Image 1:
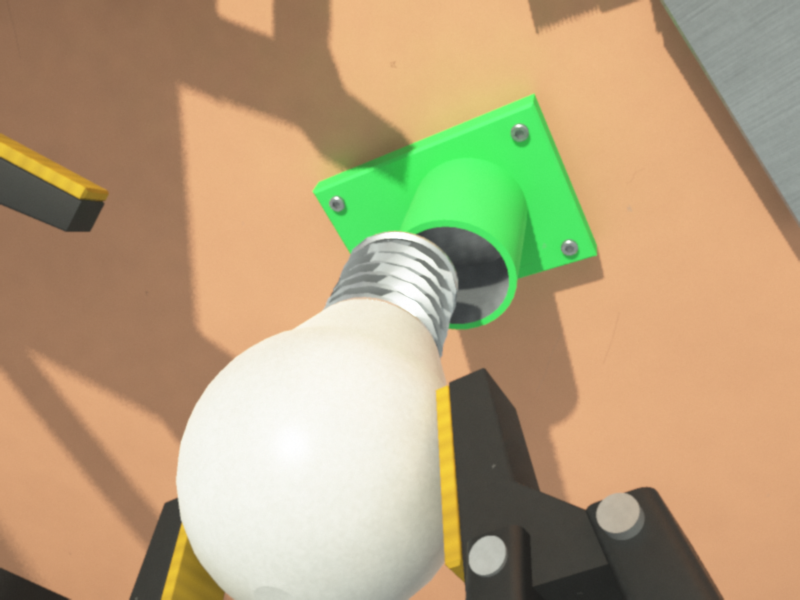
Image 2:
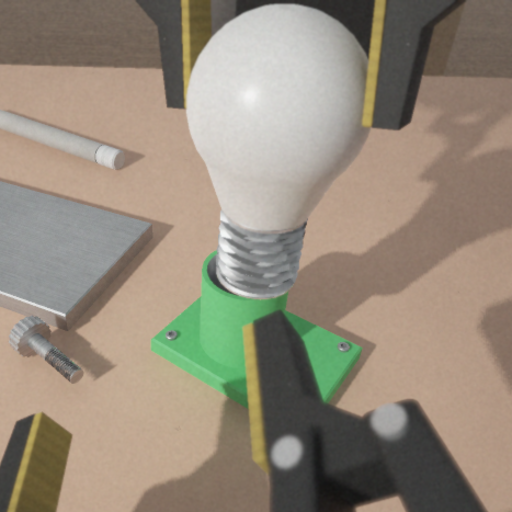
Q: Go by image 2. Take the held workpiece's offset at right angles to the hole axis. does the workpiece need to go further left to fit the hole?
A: yes
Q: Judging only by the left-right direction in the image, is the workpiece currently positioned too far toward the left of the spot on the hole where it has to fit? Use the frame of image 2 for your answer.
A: No
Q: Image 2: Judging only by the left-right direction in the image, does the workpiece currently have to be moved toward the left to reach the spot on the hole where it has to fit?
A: Yes
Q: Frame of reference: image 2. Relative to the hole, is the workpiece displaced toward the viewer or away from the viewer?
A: Toward the viewer
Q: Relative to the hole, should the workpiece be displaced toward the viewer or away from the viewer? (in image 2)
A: Away from the viewer
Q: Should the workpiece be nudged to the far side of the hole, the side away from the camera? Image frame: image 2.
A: Yes
